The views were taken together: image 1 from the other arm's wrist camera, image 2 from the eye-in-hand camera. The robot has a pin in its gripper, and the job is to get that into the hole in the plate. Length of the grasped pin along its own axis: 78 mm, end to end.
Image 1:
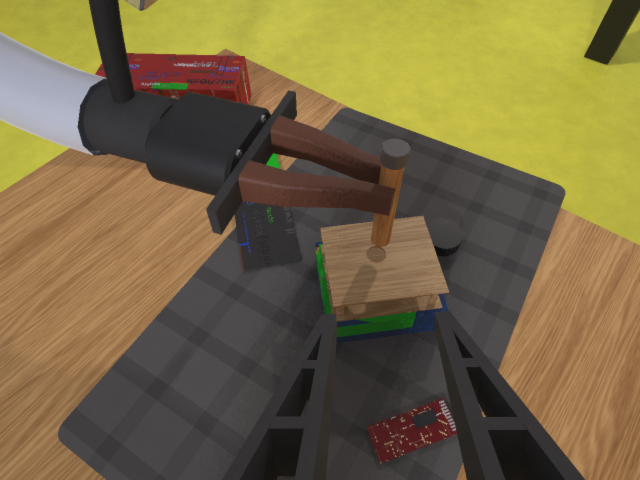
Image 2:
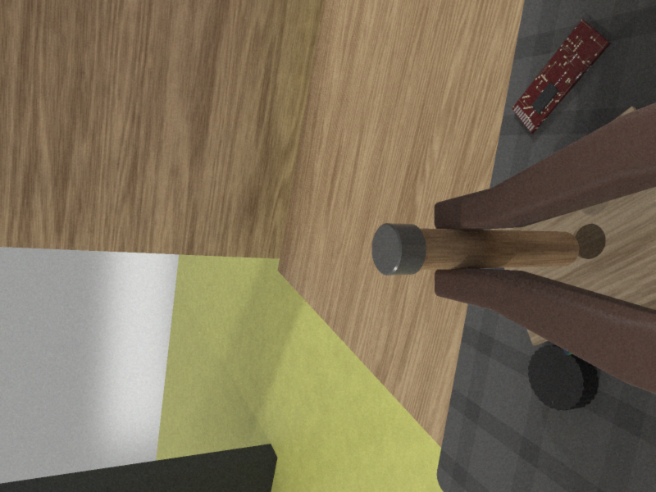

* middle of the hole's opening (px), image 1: (376, 254)
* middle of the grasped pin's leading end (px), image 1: (380, 239)
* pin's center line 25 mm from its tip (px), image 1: (384, 214)
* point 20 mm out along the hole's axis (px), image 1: (378, 237)
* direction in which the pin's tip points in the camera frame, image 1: [0.00, 0.62, 0.79]
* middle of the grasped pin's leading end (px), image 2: (563, 248)
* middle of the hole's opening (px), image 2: (588, 241)
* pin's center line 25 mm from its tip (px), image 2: (514, 248)
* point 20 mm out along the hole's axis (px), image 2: (552, 237)
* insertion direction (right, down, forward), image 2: [0.89, 0.05, 0.46]
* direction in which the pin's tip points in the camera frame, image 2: [0.89, 0.00, 0.46]
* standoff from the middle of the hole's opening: 13 mm
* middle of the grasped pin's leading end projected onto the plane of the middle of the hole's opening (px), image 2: (586, 250)
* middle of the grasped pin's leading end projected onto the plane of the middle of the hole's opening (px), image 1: (378, 250)
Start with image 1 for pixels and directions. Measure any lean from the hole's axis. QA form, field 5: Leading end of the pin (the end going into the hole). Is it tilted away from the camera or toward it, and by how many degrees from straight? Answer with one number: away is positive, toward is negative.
-3°
